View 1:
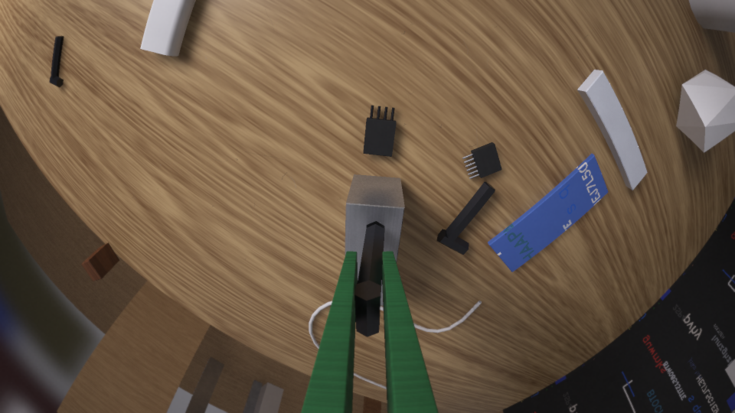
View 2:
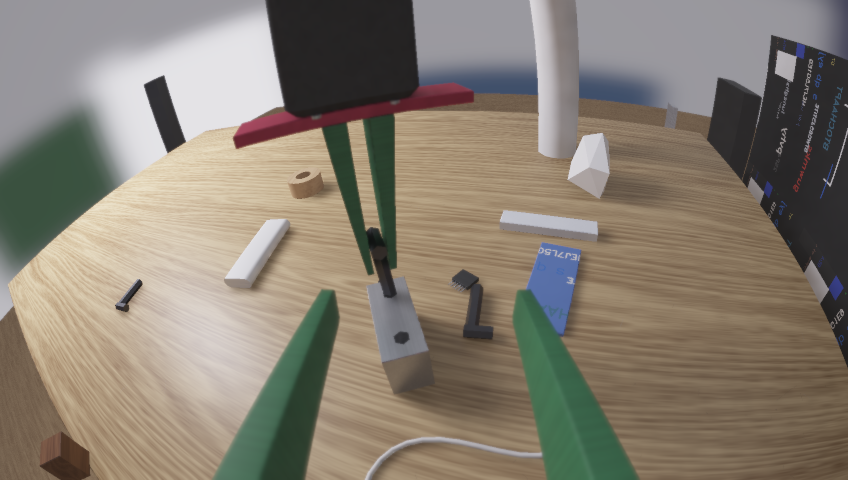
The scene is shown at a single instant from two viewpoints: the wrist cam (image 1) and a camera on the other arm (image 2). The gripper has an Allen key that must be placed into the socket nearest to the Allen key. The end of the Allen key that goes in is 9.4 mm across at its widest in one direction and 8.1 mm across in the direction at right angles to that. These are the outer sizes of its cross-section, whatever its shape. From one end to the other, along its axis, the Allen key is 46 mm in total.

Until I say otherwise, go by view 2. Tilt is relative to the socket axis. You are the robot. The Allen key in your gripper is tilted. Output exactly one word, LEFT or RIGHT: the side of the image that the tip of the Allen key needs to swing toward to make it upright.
LEFT
